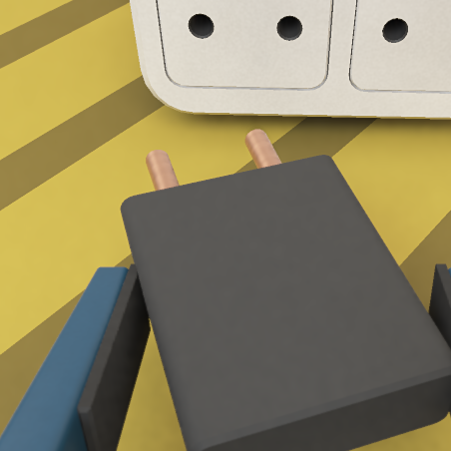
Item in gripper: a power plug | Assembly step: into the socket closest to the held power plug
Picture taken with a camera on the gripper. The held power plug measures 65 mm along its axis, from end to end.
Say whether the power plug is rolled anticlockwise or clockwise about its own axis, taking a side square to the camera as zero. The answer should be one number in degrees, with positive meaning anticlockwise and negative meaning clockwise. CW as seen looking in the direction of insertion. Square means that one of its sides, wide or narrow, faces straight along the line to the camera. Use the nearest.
-14
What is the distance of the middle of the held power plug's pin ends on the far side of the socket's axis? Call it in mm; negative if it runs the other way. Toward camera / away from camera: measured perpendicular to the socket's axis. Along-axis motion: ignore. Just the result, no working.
6
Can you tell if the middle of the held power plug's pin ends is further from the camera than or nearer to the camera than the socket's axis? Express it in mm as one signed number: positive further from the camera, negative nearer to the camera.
6
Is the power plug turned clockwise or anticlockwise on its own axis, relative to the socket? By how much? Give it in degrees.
Anticlockwise, 1 deg
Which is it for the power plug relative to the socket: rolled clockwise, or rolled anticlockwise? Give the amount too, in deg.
Anticlockwise, 1 deg
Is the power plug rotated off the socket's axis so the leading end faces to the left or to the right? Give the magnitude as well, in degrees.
Left, 19 deg
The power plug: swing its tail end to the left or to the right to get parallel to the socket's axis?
Left
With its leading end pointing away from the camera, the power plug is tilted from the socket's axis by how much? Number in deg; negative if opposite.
4
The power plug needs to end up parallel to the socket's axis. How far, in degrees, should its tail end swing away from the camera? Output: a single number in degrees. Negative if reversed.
4
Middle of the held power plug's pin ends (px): x=206, y=147
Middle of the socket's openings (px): x=245, y=27
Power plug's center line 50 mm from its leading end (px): x=295, y=349
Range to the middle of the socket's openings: 15.9 cm
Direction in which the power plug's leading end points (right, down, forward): [-0.33, -0.74, 0.59]
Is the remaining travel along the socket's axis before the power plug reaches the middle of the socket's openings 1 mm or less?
No
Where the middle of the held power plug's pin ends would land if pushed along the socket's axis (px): x=218, y=47
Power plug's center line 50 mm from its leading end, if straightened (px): x=180, y=366
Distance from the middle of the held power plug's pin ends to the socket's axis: 8 mm
